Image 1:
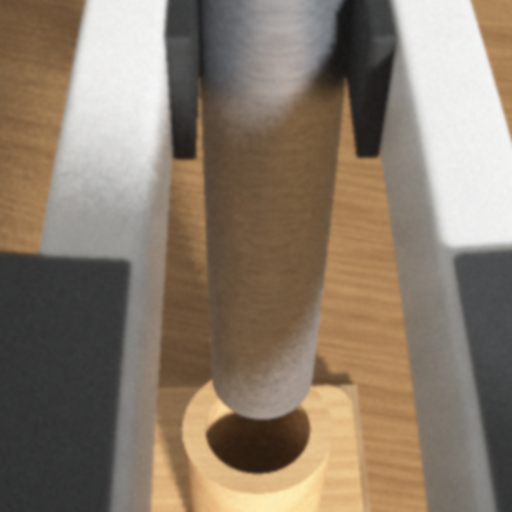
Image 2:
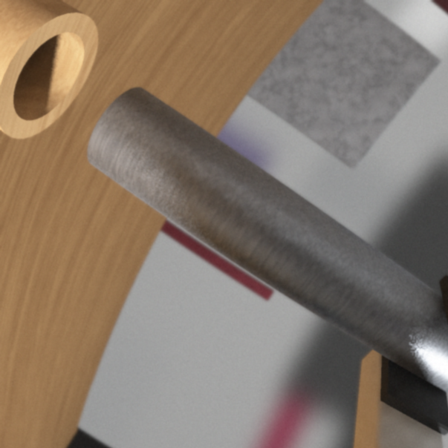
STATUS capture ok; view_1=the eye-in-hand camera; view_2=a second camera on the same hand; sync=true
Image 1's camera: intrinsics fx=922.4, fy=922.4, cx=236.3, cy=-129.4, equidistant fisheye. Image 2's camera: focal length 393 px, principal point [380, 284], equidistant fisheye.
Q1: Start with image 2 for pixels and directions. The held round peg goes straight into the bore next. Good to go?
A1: Yes. It's lined up and straight, so guide it straight in.
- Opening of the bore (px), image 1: [257, 428]
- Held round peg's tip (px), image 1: [261, 376]
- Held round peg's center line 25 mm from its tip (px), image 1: [265, 297]
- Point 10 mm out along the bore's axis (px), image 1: [258, 405]
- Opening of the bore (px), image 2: [49, 77]
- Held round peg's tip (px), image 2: [117, 126]
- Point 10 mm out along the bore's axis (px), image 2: [79, 98]
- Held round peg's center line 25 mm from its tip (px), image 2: [219, 196]
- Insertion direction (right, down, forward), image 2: [-0.78, -0.53, -0.33]
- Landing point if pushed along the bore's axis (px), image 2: [49, 78]
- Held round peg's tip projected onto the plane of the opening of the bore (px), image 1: [259, 428]
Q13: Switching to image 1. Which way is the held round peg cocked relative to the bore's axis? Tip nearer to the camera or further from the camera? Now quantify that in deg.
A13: 0 degrees
